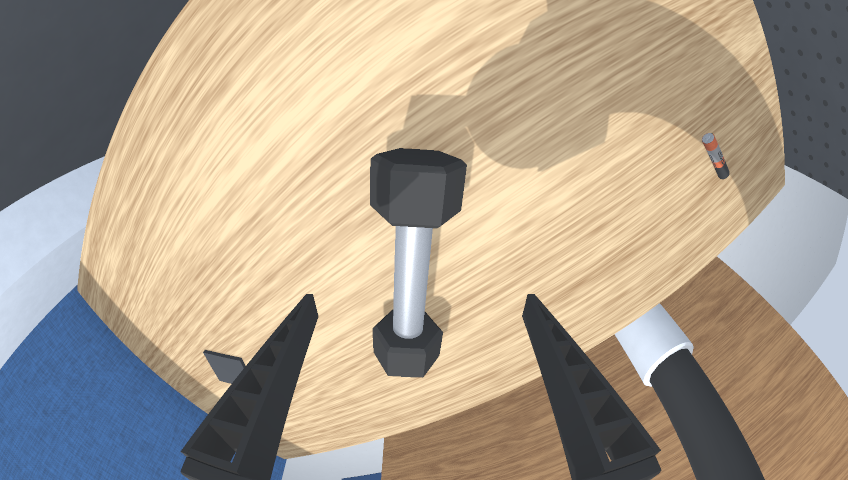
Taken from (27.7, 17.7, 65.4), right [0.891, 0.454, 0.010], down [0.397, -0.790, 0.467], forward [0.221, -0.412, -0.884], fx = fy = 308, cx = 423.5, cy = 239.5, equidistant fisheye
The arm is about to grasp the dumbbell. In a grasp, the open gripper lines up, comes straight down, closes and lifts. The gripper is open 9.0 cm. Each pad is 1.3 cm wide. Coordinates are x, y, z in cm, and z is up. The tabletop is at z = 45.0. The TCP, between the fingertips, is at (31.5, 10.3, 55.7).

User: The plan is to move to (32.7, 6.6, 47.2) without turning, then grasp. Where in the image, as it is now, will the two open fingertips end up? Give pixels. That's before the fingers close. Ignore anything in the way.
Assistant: (350, 271) and (475, 271)

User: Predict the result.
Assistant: It's held firmly, and lifts cleanly.

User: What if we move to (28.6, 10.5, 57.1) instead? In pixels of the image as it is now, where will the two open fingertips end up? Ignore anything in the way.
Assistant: (243, 294) and (478, 300)

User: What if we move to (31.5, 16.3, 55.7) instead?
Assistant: (367, 180) and (611, 188)
